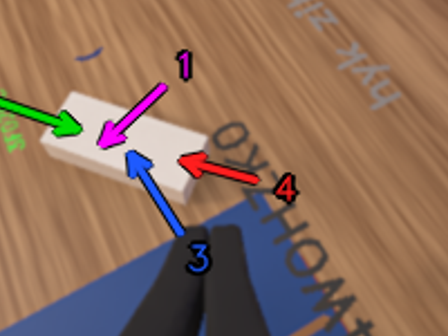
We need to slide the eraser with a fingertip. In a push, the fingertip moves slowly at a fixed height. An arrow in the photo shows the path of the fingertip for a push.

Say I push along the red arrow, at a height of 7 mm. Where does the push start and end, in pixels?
From (255, 180) to (183, 160)

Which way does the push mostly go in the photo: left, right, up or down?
left

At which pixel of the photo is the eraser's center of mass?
(127, 146)

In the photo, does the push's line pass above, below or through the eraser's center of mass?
Through it

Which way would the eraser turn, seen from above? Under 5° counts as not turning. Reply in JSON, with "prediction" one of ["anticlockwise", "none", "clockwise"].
{"prediction": "none"}
